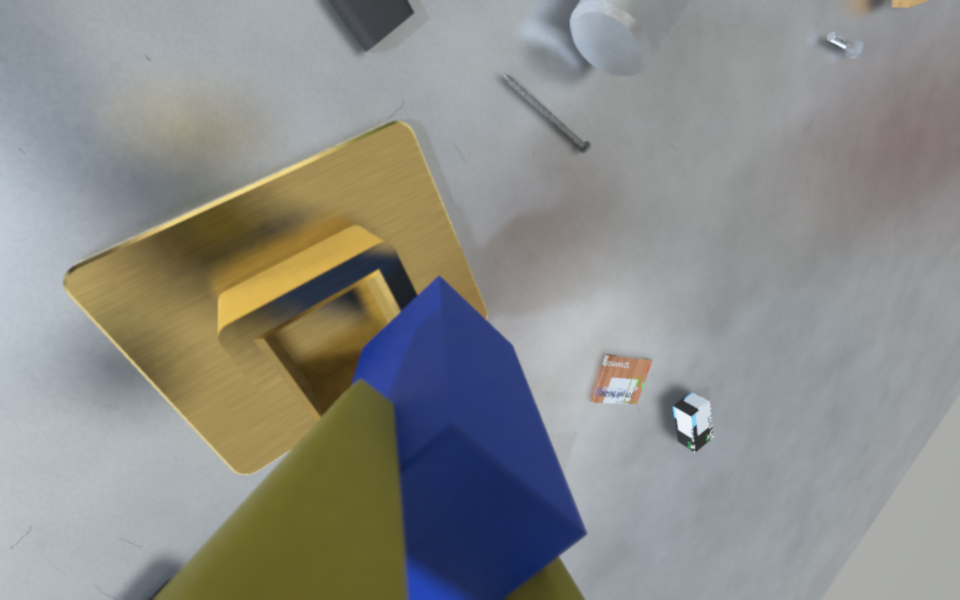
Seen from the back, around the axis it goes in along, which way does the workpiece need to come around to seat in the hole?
Clockwise

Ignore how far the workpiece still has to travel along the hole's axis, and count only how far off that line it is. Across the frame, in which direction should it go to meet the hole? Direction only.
left

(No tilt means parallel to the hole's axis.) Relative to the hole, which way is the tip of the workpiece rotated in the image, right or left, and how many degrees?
Right, 22.2 degrees

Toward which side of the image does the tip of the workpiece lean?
Right

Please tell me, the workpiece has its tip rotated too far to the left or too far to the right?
Too far to the right.

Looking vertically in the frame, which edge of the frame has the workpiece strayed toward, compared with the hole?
The top edge

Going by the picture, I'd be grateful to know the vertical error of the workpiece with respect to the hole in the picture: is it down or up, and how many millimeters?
Up, 3.1 mm
